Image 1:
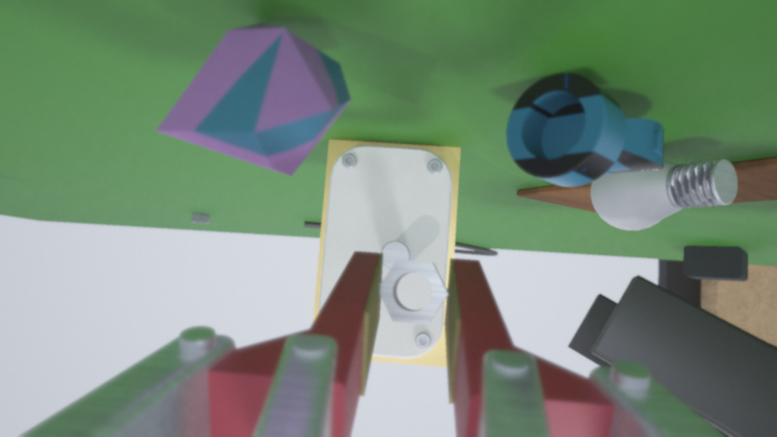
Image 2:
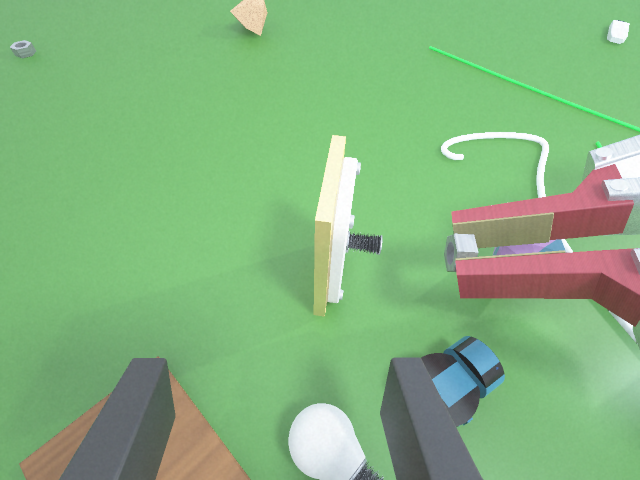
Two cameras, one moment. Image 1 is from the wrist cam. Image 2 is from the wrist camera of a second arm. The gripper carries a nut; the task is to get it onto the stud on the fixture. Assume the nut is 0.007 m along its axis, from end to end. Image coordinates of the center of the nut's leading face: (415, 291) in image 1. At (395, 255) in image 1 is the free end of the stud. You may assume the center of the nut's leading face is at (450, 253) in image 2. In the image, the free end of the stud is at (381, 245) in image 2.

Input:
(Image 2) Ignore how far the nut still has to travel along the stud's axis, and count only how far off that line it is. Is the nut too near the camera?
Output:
Yes
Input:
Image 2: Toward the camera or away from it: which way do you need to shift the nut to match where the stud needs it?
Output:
Away
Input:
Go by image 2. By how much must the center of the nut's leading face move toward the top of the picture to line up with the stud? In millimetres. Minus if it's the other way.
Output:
0
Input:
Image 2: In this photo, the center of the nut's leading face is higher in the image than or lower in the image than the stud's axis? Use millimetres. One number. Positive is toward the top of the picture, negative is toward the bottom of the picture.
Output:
0
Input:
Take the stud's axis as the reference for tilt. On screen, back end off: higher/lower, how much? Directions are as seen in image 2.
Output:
Higher, 5°
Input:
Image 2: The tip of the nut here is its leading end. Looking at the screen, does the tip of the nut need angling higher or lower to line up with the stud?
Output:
Higher
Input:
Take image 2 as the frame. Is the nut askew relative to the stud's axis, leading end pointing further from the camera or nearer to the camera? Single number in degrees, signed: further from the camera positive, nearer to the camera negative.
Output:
-3
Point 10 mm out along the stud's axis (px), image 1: (393, 253)
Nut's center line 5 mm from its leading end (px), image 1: (413, 291)
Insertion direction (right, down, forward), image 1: [0.05, 0.12, 0.99]
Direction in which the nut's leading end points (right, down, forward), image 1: [0.14, 0.11, 0.98]
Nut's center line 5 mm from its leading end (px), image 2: (464, 253)
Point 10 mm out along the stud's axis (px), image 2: (407, 248)
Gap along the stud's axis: 23 mm
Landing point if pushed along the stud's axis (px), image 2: (383, 244)
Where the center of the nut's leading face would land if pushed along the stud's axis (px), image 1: (415, 289)
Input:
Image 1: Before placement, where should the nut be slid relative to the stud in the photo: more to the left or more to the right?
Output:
It should be slid more to the left.
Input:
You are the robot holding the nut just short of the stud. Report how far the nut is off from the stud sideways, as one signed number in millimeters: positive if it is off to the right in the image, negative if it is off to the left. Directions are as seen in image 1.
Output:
+5 mm
